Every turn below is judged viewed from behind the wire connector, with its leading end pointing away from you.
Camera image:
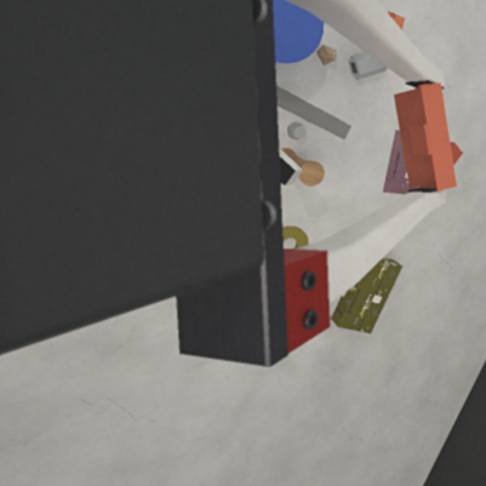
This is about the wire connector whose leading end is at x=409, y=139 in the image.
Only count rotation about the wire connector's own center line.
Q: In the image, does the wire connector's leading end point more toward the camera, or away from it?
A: Away

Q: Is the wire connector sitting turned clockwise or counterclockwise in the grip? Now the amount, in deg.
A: Counterclockwise, 9 degrees
